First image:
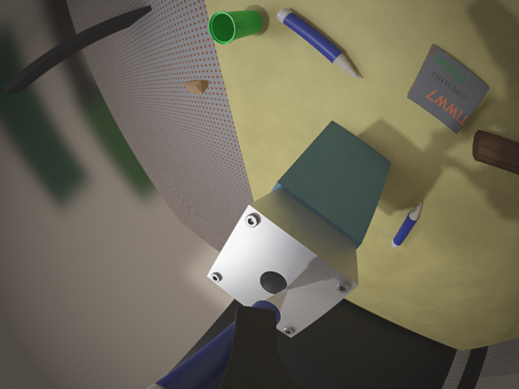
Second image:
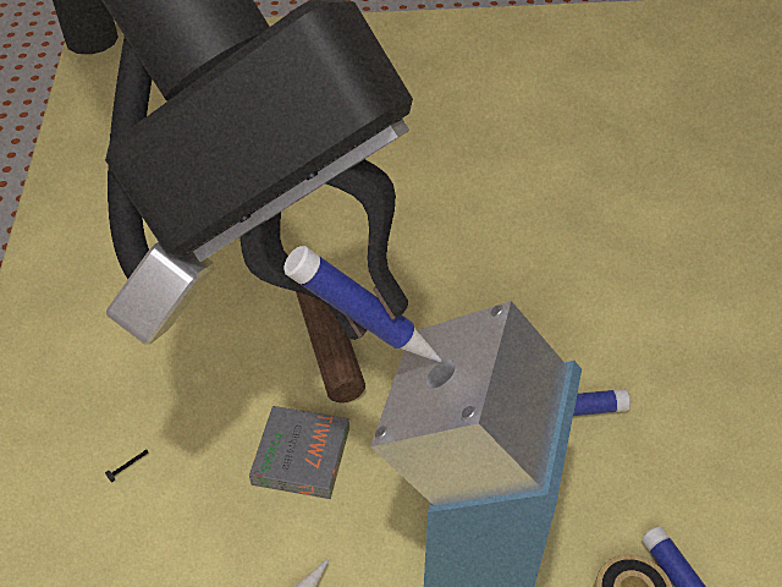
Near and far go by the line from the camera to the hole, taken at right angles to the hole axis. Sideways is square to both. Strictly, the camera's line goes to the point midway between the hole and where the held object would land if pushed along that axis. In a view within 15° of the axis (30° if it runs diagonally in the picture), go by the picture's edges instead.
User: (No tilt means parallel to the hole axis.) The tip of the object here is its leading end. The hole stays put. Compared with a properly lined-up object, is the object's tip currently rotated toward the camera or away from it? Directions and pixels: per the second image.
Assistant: The tip is rotated 4.5° away from the camera.
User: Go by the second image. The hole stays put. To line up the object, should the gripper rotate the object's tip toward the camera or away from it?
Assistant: Rotate the tip 4.5° toward the camera.
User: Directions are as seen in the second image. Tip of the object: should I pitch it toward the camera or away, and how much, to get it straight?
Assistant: Toward, 4.5°
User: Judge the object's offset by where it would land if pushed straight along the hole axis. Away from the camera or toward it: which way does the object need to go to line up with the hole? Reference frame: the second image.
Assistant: toward
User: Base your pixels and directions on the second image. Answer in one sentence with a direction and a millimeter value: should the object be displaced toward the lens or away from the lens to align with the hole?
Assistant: It should be displaced 7.2 mm toward the lens.
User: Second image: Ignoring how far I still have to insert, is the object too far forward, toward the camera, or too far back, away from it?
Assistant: It's too far back.
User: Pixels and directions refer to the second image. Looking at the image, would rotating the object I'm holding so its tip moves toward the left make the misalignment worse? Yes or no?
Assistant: No
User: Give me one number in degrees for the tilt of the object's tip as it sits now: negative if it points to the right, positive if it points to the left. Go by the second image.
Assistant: -9.2°
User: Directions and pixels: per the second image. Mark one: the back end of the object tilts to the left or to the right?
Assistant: left
